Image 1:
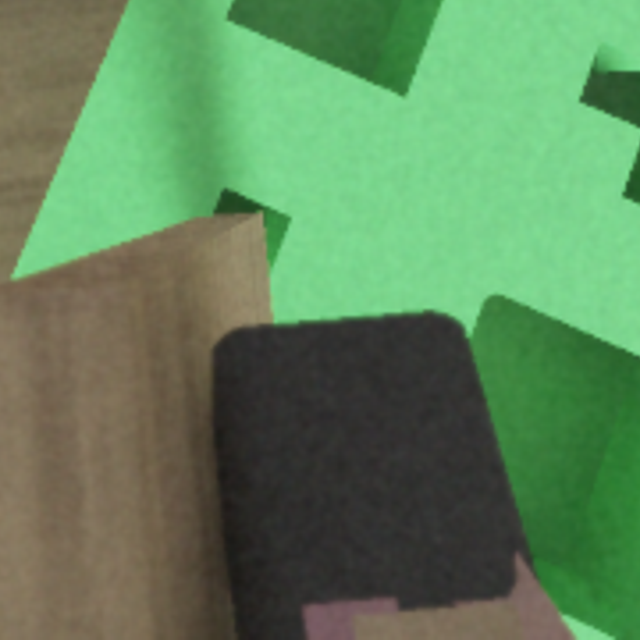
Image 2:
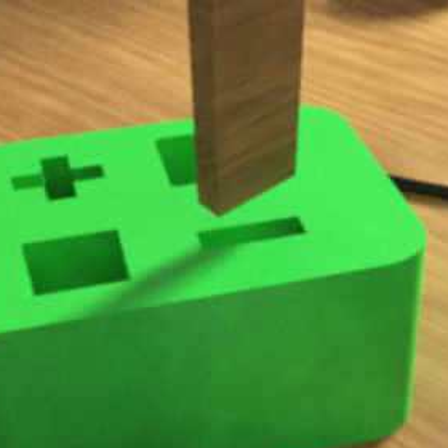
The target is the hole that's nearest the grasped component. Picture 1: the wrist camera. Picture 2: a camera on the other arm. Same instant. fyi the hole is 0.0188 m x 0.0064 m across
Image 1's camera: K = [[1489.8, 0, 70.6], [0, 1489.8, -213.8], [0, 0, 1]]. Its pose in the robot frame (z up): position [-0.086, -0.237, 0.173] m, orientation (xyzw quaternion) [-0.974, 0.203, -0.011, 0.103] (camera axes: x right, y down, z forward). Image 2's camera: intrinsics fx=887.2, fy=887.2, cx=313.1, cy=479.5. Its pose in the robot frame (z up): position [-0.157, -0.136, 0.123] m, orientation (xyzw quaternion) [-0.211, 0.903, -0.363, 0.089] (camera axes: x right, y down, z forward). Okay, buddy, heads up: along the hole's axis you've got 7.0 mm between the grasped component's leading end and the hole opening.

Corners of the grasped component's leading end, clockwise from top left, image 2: [203, 205], [274, 167], [290, 178], [219, 217]
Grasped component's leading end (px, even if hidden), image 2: [247, 191]
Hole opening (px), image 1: [216, 307]
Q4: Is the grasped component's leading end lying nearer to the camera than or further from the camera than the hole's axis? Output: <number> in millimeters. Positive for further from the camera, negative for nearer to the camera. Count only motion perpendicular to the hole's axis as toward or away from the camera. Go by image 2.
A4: 2
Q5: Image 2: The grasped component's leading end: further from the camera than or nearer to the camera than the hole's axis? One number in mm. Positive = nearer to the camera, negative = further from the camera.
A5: -2
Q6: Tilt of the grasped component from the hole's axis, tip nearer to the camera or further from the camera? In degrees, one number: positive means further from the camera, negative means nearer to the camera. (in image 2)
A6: 8.9
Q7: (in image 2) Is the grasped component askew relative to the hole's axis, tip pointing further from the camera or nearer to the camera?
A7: Further
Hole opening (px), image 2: [251, 232]
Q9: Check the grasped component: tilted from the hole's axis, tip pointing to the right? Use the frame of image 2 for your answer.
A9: No
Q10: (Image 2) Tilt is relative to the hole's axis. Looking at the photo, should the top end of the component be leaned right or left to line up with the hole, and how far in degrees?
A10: Left, 3.3°
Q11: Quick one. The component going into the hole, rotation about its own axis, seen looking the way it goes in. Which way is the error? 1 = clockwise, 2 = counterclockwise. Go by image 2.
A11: 2
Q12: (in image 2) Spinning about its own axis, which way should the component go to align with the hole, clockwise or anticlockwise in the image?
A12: It should go clockwise.
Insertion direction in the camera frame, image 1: [0.02, 0.20, 0.98]
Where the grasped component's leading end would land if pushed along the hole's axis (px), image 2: [250, 227]
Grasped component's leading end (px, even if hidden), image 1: [241, 330]
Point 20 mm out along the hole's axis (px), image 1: [237, 345]
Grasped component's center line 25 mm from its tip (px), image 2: [248, 51]
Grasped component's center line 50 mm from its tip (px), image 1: [168, 441]
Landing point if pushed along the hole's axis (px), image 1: [233, 317]
